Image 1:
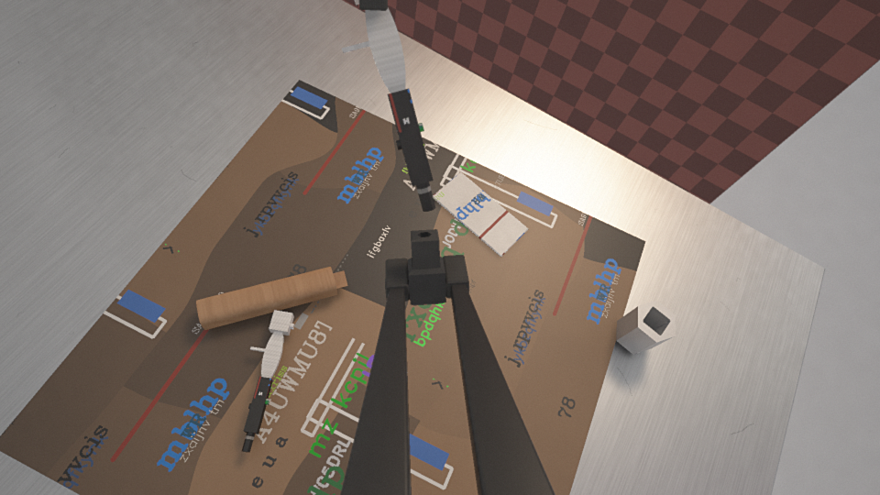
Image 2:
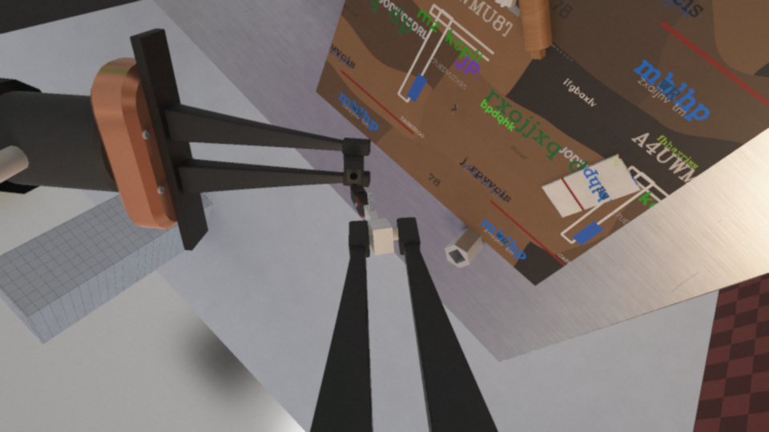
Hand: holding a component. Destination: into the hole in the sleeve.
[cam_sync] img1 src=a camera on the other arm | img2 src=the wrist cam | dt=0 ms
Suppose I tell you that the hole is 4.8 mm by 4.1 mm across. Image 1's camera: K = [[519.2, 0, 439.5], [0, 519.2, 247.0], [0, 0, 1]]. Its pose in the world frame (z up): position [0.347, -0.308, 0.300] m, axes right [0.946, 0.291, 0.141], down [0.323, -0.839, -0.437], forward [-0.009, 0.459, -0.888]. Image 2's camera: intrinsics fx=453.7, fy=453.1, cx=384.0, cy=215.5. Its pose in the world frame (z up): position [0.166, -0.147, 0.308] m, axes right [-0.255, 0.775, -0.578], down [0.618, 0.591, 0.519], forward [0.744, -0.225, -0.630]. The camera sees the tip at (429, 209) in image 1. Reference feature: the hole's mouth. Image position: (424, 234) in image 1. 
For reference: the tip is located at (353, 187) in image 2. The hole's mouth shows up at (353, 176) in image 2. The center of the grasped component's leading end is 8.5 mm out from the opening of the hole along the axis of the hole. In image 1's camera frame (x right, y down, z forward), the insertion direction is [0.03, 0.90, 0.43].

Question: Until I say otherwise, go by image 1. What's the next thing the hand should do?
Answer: Swing the component's tail end 12° right and 8° towards the camera, pivoting on its tip. Roll it 4° clockwise, as seen from its tail end. Shift the component 2.0 mm left. Then guide it straight in.
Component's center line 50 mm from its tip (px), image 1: (386, 47)
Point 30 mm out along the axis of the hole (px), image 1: (420, 143)
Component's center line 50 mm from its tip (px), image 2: (371, 219)
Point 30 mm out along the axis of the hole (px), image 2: (354, 204)
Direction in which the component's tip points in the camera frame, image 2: [-0.21, -0.34, 0.92]
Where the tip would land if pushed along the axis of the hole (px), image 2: (353, 179)
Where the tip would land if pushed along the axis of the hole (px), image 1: (430, 234)
